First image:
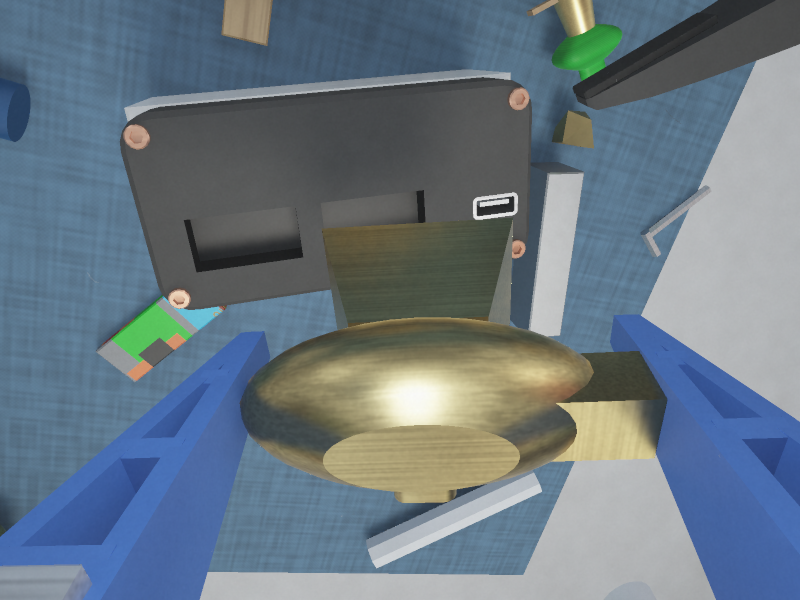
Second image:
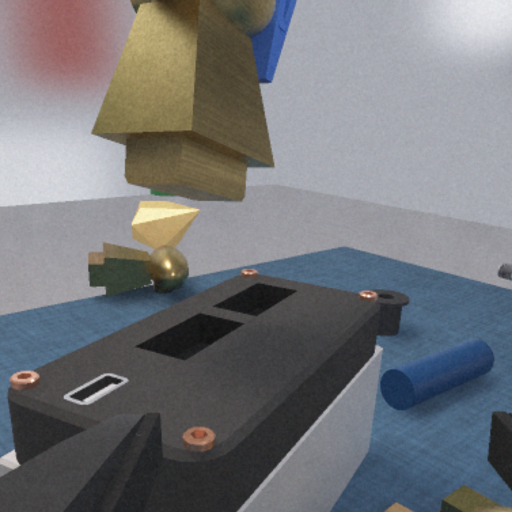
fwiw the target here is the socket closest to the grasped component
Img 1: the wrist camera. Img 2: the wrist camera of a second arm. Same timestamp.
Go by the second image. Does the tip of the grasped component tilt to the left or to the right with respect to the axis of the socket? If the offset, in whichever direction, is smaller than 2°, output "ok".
Left
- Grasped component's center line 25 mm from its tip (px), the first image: [419, 313]
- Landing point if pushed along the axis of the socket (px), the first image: [387, 215]
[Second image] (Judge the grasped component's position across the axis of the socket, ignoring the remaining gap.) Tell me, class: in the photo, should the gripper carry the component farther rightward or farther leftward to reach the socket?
It should carry it farther rightward.
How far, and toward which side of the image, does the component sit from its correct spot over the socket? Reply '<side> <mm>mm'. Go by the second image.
left 1mm
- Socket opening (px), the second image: [193, 334]
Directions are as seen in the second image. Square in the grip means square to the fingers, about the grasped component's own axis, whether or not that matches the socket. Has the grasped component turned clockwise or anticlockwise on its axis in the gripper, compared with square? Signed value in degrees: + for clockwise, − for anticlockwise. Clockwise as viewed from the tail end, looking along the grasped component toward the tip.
0
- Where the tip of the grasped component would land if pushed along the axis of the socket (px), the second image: [189, 340]
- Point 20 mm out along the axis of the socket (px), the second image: [193, 264]
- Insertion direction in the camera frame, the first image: [-0.21, -0.40, 0.89]
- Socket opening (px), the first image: [375, 222]
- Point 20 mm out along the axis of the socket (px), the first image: [388, 242]
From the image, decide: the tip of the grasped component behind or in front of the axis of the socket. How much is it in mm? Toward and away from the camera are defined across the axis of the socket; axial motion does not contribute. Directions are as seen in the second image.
4 mm in front
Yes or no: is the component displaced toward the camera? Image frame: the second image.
Yes
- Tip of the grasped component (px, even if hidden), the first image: [419, 258]
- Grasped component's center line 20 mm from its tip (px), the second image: [193, 108]
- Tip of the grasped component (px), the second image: [188, 193]
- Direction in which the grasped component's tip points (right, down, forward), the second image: [-0.08, 0.99, 0.13]
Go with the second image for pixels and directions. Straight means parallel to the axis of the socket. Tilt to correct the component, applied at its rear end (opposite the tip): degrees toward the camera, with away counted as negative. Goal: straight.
15°
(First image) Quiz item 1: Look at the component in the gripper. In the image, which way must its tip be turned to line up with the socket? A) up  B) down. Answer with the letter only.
B
